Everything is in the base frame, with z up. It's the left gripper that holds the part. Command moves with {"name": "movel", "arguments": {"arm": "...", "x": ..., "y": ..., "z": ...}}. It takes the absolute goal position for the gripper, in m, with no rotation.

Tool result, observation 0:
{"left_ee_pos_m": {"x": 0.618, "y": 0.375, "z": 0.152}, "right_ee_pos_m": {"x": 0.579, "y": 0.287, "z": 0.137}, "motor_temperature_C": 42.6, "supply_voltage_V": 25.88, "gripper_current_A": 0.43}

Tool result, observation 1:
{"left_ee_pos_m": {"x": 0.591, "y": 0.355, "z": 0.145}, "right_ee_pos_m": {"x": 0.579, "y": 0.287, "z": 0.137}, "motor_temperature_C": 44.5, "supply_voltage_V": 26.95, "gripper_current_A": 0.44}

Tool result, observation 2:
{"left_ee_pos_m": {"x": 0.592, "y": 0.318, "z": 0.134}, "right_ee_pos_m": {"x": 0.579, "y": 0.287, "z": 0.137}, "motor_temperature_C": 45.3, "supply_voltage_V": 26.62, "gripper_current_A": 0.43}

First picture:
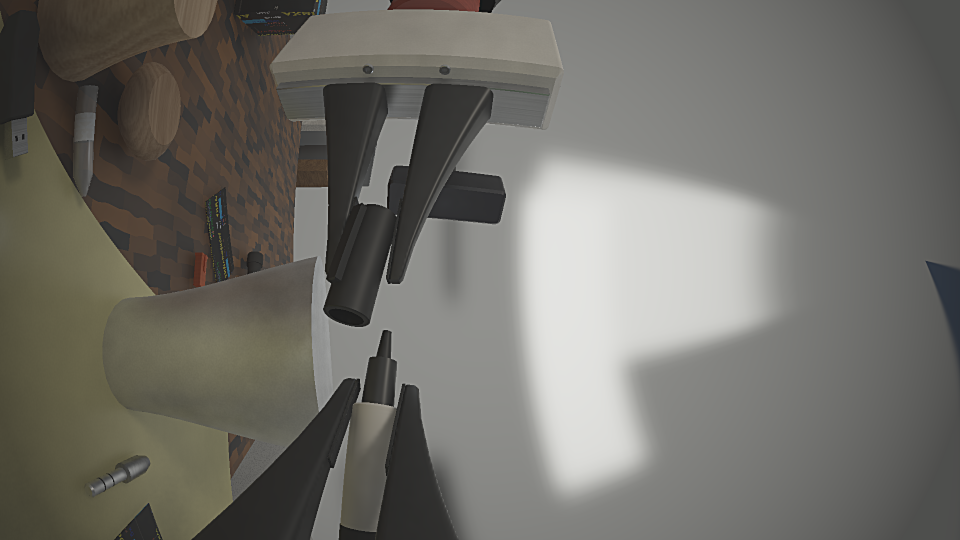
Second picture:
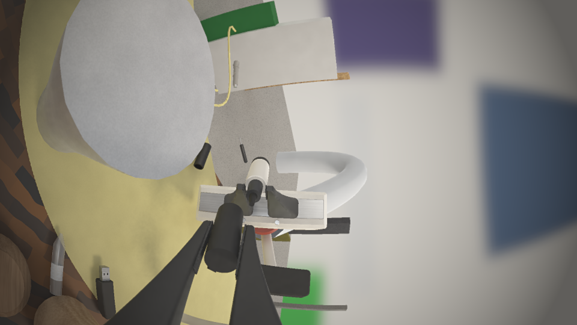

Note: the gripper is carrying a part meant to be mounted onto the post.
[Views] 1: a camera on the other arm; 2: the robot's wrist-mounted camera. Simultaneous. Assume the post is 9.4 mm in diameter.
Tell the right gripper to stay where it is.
{"name": "movel", "arguments": {"arm": "right", "x": 0.579, "y": 0.287, "z": 0.137}}
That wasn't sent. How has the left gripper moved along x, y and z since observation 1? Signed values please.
{"x": 0.001, "y": -0.037, "z": -0.011}
